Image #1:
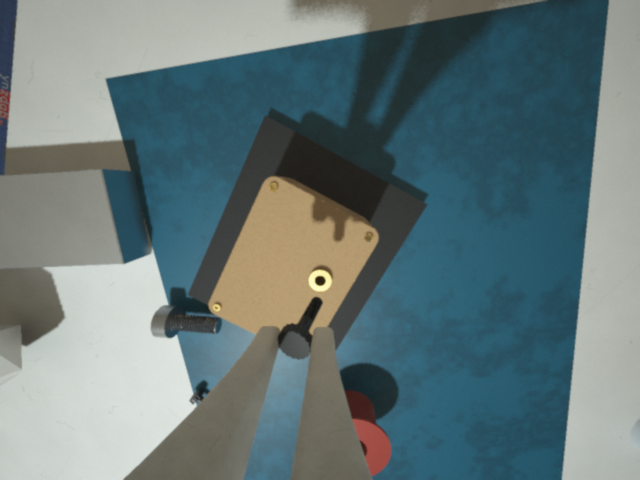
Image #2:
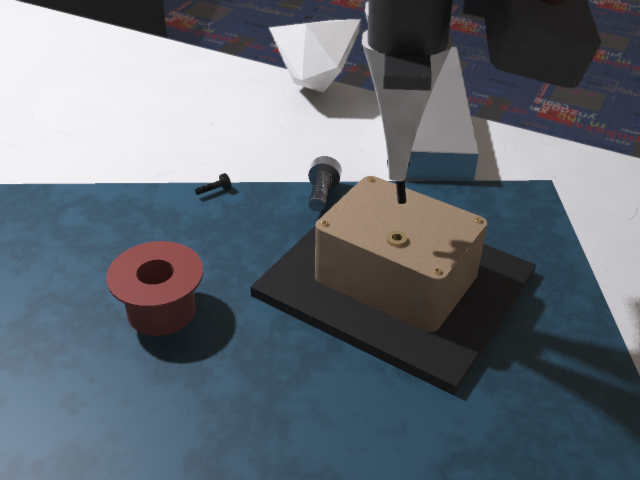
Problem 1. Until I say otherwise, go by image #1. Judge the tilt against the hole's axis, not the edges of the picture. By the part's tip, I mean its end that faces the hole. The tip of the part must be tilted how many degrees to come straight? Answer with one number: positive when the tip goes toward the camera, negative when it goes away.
-12°
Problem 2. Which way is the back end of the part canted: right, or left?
It's canted left.
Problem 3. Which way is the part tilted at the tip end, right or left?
Right
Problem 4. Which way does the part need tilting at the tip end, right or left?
Left
